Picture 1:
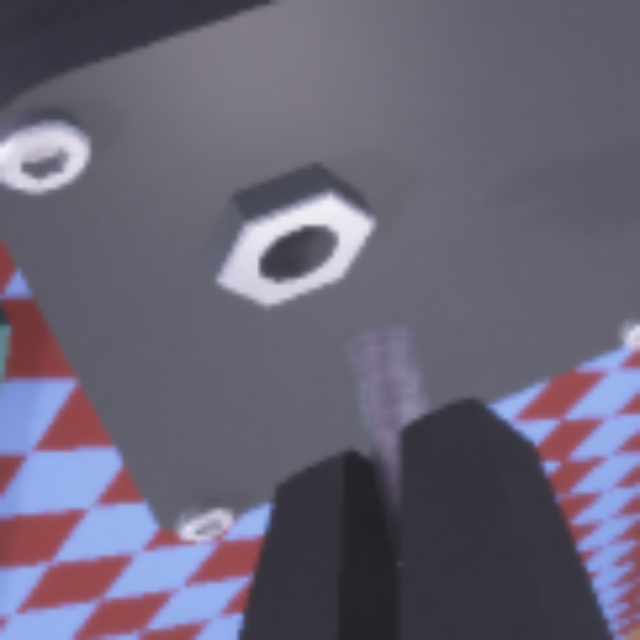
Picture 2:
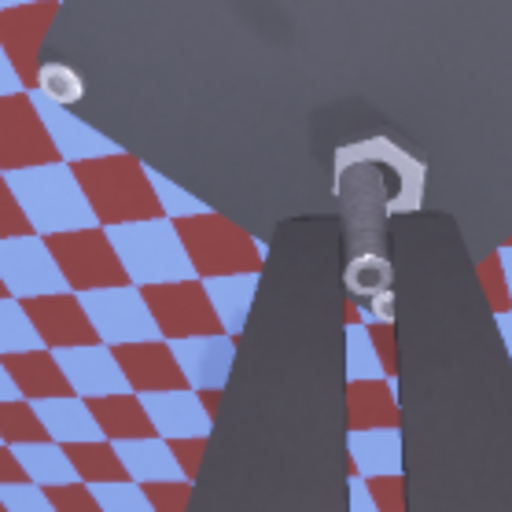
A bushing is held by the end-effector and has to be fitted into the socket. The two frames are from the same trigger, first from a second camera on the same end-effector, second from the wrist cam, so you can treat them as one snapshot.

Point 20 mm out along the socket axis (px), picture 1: x=393, y=432
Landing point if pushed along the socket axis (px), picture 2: x=375, y=146
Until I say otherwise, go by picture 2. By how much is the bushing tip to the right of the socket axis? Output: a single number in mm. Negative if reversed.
-2.1
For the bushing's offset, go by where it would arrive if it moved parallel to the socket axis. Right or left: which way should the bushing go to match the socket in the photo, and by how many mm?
Right, 2.1 mm
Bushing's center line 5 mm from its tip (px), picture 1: x=391, y=391
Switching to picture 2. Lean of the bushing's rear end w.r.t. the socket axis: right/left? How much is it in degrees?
15 degrees right
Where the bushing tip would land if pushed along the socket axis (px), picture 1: x=340, y=268
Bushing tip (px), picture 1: x=379, y=341
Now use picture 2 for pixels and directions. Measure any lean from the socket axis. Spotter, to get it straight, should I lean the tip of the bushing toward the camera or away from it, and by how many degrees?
Toward the camera, 6°
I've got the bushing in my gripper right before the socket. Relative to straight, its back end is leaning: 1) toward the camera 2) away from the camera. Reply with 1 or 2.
1
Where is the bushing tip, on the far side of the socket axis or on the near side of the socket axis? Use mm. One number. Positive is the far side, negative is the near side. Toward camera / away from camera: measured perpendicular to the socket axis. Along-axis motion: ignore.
-5.7
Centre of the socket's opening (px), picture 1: x=298, y=253
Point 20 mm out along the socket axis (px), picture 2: x=343, y=267
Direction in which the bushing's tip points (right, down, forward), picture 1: [-0.23, -0.92, 0.31]
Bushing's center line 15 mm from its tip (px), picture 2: x=366, y=249
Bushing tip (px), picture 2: x=360, y=180
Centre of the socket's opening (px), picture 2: x=376, y=181
